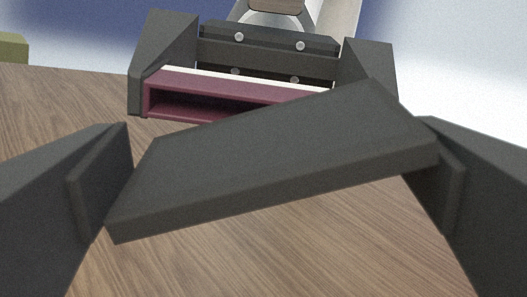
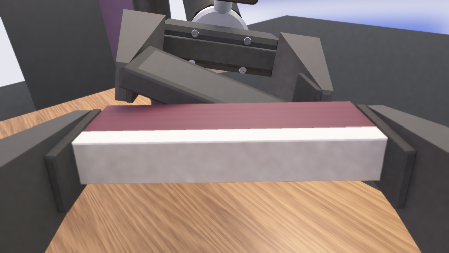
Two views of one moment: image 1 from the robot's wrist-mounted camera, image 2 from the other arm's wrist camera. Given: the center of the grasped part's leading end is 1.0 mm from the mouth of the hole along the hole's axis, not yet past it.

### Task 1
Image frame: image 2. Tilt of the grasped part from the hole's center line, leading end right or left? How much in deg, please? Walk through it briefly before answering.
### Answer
Leading end at (226, 118)
30 mm back along its center line: (223, 92)
If it were straight, that would be at (226, 90)
The difference has a component of 2.9 px left
At about 2.55 px/mm, that's 2.9 / 2.55 = 1.1 mm
Its tail end leans asin(1.1 / 30) = 2° that way, so its leading end points right
=> 2 degrees right

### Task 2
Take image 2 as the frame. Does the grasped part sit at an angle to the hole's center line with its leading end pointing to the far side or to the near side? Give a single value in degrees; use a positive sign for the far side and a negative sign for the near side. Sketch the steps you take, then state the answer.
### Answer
Leading end at (226, 118)
30 mm back along its center line: (223, 92)
If it were straight, that would be at (226, 90)
The difference has a component of 2.2 px to the far side
At about 2.45 px/mm, that's 2.2 / 2.45 = 0.9 mm
Its tail end leans asin(0.9 / 30) = 2° that way, so its leading end points to the near side
=> -2

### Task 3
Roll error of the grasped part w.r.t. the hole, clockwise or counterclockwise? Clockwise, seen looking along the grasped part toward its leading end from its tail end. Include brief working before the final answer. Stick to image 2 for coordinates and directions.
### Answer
Across its leading end, its midline runs from (122, 78) to (320, 154)
Matched to the hole, that would run from (119, 121) to (333, 115)
So it's rolled about 24° counterclockwise
=> counterclockwise

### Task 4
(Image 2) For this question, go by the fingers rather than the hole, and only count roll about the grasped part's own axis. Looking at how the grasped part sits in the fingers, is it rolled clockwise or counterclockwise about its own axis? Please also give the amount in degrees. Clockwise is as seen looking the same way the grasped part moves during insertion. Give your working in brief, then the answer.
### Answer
Across its leading end, its midline runs from (122, 78) to (320, 154)
Square in the fingers, that would run from (118, 104) to (330, 131)
So it's rolled about 15° counterclockwise
=> 15 degrees counterclockwise

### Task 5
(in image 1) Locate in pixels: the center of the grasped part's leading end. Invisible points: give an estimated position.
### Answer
(263, 117)

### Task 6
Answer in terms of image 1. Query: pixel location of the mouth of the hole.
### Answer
(262, 116)

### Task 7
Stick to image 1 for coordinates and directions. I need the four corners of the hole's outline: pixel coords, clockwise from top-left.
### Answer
(149, 88), (376, 120), (370, 143), (148, 112)

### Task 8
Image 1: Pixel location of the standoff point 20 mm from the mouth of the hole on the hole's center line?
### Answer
(259, 140)

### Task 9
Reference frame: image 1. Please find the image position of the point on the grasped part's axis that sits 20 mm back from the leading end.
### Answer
(264, 143)

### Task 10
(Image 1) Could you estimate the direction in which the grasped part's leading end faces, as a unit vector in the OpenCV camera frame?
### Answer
[0.00, -0.41, 0.91]

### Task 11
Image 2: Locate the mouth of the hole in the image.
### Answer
(228, 120)

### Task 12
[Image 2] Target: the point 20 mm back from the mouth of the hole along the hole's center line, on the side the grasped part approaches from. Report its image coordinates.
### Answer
(227, 99)

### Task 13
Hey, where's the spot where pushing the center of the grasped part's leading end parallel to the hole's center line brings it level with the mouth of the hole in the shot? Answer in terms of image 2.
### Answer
(226, 119)

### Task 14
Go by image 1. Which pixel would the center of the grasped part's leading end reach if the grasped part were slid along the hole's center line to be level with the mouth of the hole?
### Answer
(263, 116)
